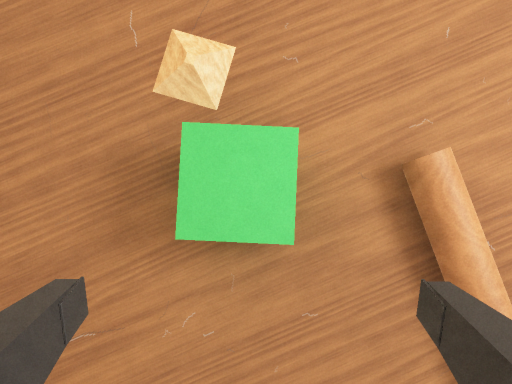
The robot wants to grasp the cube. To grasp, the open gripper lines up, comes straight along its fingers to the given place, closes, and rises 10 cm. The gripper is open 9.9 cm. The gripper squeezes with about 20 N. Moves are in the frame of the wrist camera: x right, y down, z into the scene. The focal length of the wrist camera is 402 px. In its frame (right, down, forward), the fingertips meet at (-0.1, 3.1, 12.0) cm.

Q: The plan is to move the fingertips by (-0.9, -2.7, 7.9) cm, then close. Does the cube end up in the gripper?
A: Yes
